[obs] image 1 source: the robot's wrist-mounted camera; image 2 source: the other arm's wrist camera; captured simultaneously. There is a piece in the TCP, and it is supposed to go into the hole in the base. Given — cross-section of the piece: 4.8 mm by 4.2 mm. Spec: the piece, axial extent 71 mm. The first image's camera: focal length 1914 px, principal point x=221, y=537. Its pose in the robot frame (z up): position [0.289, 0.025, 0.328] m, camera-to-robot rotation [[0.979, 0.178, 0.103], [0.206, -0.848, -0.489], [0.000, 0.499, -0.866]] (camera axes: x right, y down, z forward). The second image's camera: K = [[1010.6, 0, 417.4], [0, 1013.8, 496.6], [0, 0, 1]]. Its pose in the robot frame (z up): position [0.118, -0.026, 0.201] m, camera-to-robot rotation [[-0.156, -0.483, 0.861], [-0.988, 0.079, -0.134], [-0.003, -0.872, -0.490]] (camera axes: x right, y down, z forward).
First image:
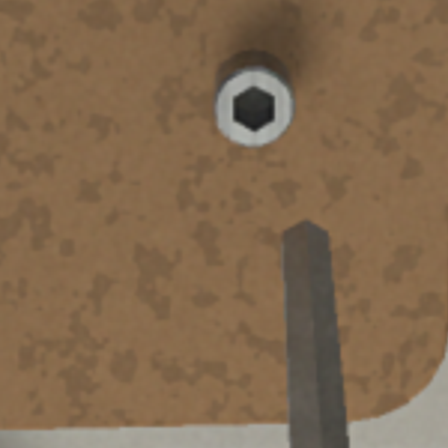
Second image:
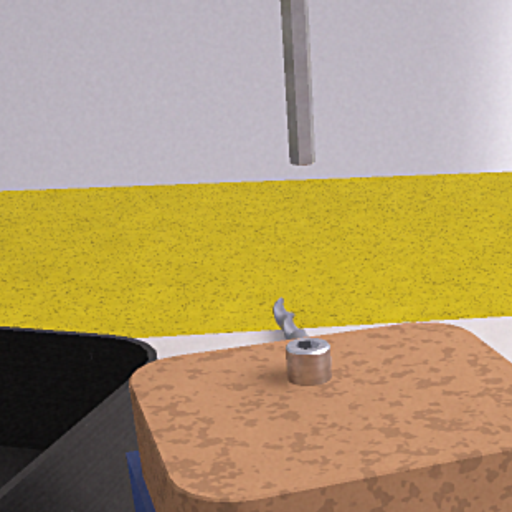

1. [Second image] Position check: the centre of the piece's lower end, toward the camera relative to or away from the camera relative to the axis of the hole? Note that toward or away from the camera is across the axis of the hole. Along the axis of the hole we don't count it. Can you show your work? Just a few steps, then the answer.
The second image: leading end at x=302, y=163, hole at x=307, y=344
The first image: leading end at x=305, y=243, hole at x=254, y=108
Let g be the gap along the axis, d the offset away from the second image's camera, and s the offset to the right in the second image
s ≈ 1.0 mm
In the second image it looks 32.5 mm out along the axis: 0.94 g + 0.35 d = 32.5
In the first image it looks 4.0 mm across the axis (right is positive): 0.95 d - 0.3 s = 4.0
Solving: g = 32.9 mm, d = 4.5 mm
Answer: away
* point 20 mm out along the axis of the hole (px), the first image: x=257, y=172
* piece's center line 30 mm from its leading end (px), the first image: x=314, y=385
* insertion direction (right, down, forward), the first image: [0.00, -0.50, 0.87]
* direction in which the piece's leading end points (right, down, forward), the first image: [0.01, -0.50, 0.87]
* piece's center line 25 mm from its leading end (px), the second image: x=294, y=10
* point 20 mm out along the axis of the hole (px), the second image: x=301, y=241
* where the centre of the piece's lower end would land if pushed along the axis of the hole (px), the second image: x=312, y=336
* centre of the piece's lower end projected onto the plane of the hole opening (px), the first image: x=293, y=128
